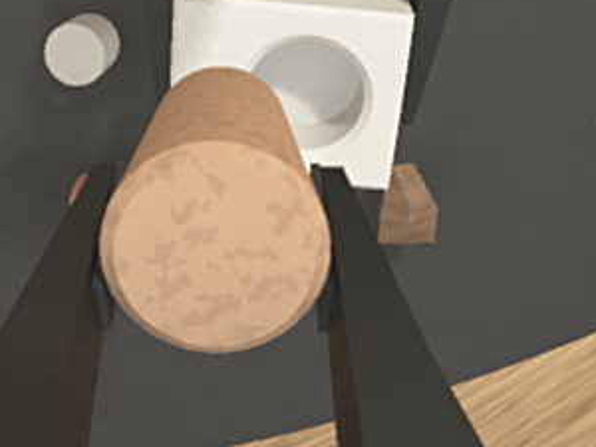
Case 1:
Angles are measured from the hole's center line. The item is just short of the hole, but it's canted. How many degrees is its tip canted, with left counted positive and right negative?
+4°

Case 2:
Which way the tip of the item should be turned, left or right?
It should be turned to the right.

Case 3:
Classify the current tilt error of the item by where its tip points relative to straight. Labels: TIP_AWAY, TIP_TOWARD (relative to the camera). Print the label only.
TIP_AWAY

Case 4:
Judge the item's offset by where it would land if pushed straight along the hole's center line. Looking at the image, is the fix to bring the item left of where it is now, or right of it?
The fix is to bring it right.
